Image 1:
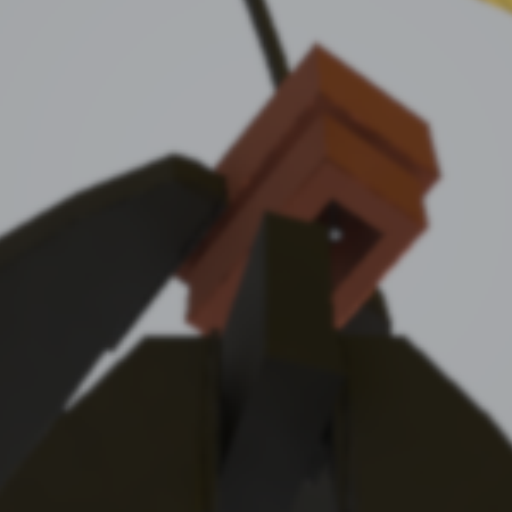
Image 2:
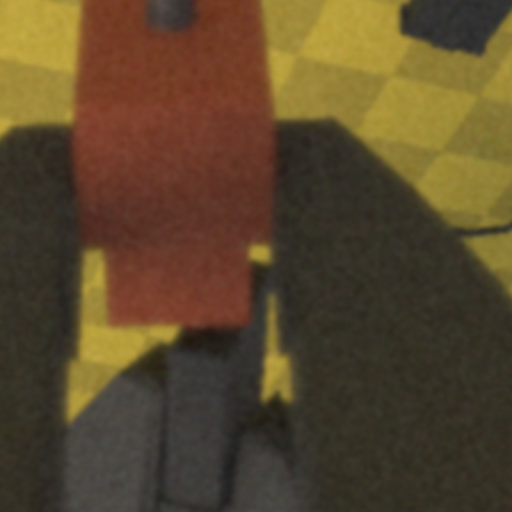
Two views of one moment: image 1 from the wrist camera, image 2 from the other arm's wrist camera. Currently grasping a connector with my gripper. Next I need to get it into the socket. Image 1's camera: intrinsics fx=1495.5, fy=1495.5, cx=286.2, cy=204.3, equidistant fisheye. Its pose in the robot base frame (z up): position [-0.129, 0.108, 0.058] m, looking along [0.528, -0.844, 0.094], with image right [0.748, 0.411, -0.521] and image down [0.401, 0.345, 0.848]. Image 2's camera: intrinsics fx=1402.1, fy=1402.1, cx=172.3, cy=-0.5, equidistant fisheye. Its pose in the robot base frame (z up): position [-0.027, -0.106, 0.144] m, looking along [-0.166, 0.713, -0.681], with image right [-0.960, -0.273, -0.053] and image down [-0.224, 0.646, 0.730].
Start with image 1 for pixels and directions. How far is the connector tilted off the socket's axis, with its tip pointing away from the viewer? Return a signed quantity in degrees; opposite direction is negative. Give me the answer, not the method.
-3

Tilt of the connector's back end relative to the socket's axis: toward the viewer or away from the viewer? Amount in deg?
3° away

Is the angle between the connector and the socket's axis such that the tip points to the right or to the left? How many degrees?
0°

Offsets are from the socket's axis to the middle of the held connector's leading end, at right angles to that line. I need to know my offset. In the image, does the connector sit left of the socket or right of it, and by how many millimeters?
Left of it, 3.1 mm

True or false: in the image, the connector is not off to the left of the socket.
False

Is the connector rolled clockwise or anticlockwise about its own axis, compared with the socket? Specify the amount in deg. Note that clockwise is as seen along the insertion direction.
20° anticlockwise

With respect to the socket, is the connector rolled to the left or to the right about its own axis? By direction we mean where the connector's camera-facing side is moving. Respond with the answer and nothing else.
Left

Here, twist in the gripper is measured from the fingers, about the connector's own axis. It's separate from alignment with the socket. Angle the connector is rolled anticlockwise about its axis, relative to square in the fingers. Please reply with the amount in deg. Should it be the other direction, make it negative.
-17

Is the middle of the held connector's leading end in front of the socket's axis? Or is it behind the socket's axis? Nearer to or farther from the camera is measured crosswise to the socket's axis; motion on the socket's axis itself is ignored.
In front

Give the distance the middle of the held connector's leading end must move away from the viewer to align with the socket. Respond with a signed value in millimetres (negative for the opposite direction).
2.9
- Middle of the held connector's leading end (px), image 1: (269, 289)
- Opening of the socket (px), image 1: (305, 277)
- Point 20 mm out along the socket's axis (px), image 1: (309, 399)
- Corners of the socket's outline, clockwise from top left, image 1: (331, 197), (385, 234), (280, 353), (226, 319)
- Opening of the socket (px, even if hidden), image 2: (176, 247)
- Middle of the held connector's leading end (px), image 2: (222, 302)
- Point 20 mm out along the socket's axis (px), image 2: (179, 399)
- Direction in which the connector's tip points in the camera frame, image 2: [0.02, -0.88, -0.47]
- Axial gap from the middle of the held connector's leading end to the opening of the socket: 7.2 mm
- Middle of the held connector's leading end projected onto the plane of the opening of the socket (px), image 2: (223, 243)
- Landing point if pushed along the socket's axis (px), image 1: (270, 250)
